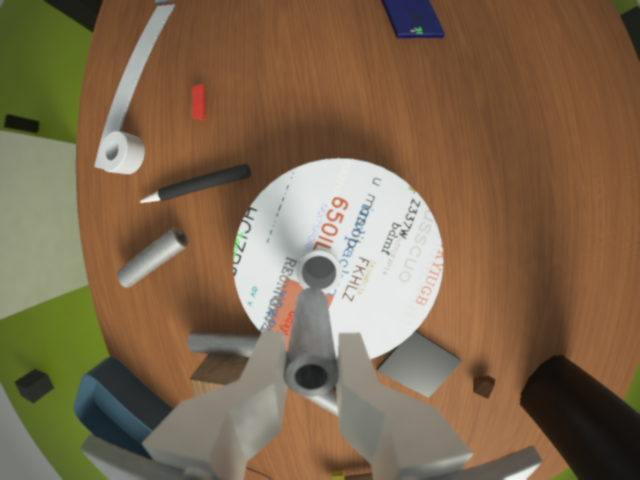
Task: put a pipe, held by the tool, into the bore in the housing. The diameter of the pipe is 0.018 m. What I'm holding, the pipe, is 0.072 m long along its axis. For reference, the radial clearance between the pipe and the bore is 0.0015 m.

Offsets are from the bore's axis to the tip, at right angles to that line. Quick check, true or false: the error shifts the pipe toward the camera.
False
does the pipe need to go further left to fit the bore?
no
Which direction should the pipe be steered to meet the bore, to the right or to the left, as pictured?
It should be steered to the right.
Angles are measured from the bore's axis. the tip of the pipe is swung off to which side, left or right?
left
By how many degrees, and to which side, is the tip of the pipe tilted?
3° to the left
